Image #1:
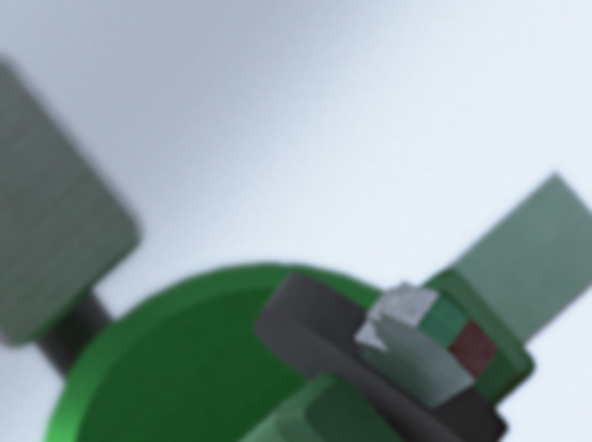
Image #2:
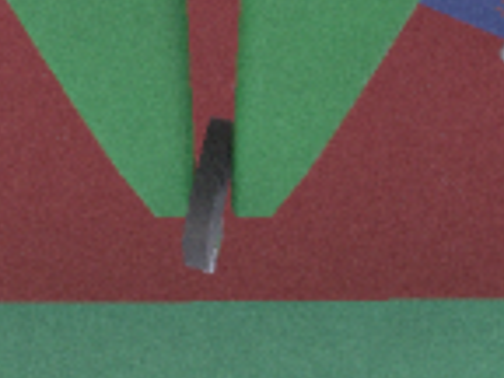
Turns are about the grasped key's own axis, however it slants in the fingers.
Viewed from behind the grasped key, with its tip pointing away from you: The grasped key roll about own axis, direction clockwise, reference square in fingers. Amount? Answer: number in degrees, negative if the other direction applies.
12
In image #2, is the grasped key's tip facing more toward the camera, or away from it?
away
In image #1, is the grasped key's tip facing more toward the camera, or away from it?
toward
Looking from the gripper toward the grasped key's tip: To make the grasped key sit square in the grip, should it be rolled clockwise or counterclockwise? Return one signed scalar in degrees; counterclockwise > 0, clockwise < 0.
12
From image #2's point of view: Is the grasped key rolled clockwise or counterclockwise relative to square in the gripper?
clockwise
